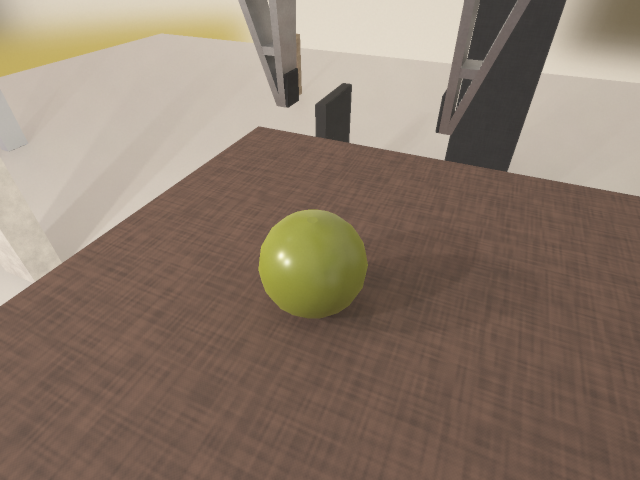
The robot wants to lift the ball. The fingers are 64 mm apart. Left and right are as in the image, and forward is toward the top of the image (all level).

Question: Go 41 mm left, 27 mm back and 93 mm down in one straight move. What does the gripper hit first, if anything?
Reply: Nothing
